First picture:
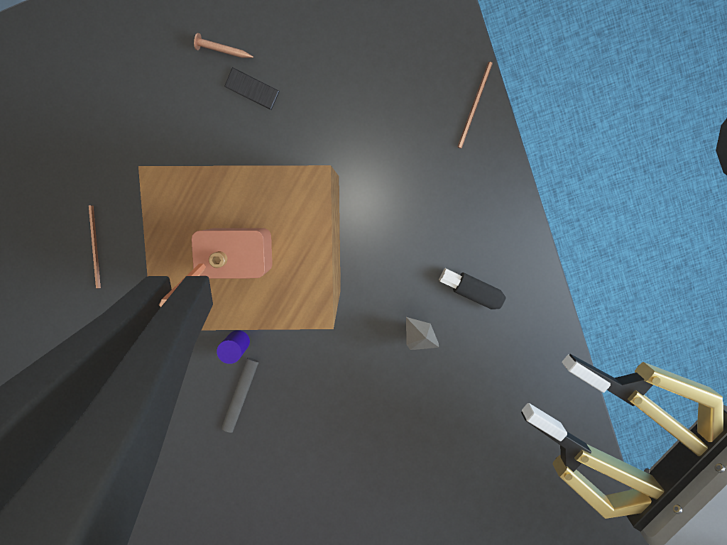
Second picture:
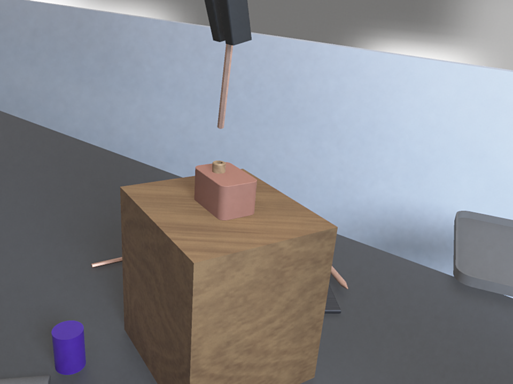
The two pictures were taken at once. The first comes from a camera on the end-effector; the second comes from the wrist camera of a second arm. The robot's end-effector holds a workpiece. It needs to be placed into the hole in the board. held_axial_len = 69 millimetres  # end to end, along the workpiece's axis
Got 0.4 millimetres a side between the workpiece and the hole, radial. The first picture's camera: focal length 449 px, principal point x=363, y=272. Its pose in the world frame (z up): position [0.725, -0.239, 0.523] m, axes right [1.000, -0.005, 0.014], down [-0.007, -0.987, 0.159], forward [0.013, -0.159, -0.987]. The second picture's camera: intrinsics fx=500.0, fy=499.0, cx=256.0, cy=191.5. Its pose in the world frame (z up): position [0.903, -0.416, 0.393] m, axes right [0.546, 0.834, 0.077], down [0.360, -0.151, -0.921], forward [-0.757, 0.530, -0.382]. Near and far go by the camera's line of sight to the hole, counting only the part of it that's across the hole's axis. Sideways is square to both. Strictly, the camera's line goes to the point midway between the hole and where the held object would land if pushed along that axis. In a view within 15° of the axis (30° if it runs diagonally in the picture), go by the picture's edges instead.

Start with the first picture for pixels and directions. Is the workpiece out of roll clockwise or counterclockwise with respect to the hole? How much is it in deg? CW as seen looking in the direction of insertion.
Unclear from this view: somewhere between 8° clockwise and 24° counterclockwise. A closer look or another angle would help.

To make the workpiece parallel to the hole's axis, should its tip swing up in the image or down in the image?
down

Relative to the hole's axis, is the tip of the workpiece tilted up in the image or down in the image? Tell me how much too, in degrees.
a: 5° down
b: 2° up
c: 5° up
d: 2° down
c

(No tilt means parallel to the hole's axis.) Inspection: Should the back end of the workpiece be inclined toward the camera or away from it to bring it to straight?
The back end should be inclined 8° away from the camera.

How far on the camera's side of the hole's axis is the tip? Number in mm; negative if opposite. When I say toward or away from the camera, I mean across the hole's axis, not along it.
0
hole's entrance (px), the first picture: x=216, y=260
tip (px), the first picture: x=201, y=267
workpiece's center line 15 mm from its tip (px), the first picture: x=195, y=273
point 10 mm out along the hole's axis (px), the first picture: x=210, y=263
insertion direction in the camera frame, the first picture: [-0.01, -0.16, 0.99]
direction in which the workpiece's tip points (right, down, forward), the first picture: [-0.18, -0.19, 0.97]
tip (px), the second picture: x=220, y=127
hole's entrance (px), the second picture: x=219, y=162
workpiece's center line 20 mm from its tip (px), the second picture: x=223, y=96
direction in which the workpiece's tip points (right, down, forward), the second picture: [-0.14, 0.84, 0.52]
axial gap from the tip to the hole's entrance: 22 mm
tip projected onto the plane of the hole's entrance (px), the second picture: x=218, y=162
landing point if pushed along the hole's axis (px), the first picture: x=216, y=260

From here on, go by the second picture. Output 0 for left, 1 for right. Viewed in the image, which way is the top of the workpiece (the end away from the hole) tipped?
1
